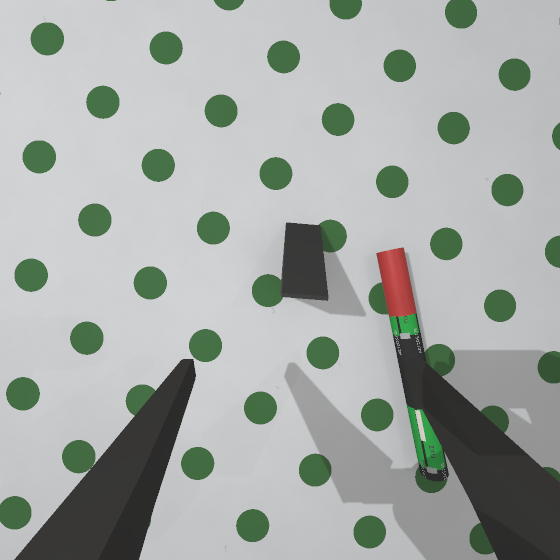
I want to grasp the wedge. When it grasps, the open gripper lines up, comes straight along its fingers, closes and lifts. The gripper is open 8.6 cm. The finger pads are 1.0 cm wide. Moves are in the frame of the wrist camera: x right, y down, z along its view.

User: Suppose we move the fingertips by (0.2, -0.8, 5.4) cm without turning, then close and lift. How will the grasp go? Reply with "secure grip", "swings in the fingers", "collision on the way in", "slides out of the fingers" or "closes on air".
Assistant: closes on air

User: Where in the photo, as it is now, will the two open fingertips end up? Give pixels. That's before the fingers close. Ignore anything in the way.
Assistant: (225, 325) and (369, 324)
